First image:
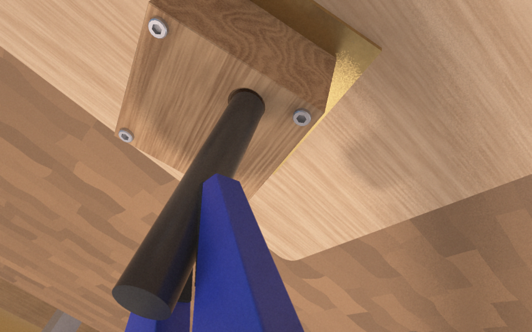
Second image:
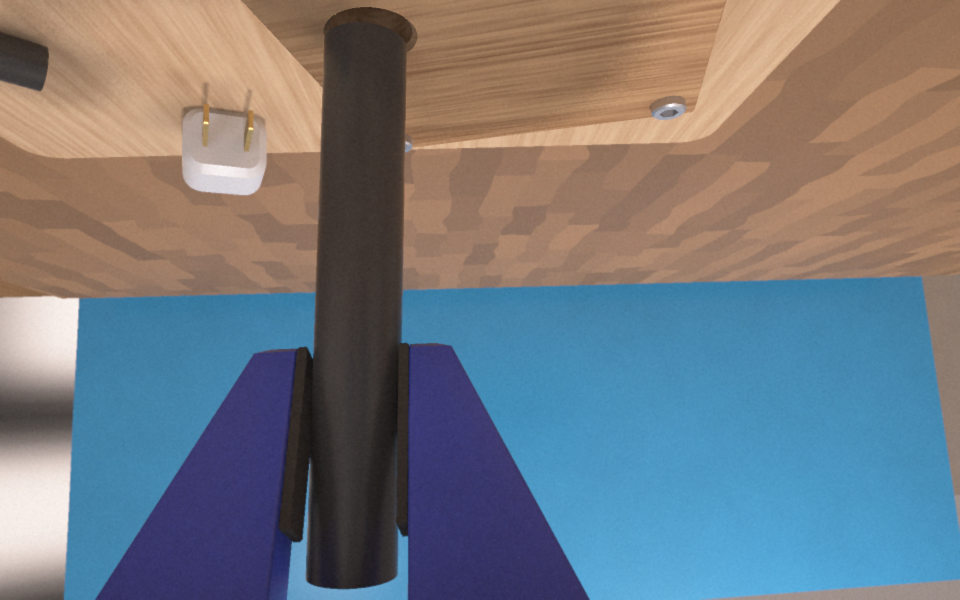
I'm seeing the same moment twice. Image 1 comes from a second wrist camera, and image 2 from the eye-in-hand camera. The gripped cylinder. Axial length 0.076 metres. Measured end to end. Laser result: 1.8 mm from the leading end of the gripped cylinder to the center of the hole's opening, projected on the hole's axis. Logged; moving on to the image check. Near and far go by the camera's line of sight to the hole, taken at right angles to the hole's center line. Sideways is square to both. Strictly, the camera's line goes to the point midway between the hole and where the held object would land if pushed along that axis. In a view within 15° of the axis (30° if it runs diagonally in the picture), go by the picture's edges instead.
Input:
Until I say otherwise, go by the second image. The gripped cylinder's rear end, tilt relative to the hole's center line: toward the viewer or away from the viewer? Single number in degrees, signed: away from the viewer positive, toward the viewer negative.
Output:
1.6

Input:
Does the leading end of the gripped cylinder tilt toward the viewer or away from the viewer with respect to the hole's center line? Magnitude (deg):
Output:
toward, 1.6°

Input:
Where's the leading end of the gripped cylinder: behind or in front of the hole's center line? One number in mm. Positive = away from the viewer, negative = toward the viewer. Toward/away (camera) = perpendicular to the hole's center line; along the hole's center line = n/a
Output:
-0.3

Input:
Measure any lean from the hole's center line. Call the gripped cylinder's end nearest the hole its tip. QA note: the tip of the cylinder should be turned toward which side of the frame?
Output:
Left

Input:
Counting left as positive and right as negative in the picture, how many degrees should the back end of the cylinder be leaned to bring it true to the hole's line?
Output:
-2.4°

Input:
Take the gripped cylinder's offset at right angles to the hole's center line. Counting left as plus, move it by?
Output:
-0.8 mm

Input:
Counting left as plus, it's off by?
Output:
0.8 mm
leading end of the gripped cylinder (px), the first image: x=247, y=107
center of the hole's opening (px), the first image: x=246, y=104
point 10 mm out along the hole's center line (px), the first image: x=237, y=120
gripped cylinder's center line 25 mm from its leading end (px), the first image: x=224, y=149
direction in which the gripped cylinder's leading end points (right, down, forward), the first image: [0.23, -0.64, 0.74]
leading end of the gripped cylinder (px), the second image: x=365, y=45
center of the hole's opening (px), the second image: x=371, y=35
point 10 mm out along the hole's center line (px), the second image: x=372, y=98
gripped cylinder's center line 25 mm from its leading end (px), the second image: x=361, y=208
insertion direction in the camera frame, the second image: [-0.04, -0.99, 0.15]
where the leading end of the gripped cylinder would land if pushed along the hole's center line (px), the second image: x=365, y=34
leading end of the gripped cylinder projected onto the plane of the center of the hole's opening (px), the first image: x=248, y=104

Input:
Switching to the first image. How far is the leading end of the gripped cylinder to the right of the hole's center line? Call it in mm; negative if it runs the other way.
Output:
0.6

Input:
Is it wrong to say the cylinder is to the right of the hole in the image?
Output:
No
